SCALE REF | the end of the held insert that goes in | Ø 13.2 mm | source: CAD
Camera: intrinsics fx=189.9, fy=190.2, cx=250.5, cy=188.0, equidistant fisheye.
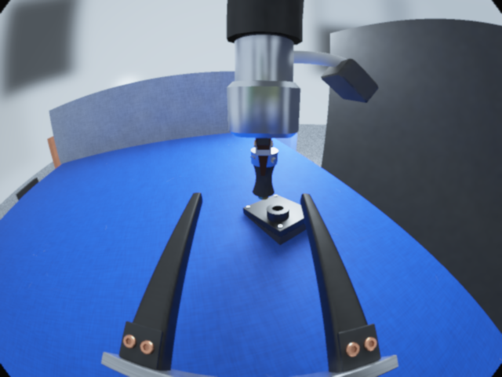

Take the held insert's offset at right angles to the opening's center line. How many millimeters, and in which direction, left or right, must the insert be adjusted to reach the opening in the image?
17 mm, right
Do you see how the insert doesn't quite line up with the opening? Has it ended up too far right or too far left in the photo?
It's ended up too far left.
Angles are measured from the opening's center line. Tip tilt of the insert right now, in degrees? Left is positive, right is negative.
+5°
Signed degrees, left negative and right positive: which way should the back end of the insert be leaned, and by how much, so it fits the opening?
-5°
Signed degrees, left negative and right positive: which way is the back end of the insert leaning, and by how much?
+5°
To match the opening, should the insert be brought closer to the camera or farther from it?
Closer
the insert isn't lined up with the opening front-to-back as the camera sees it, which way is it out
back, away from the camera
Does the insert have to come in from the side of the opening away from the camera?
Yes
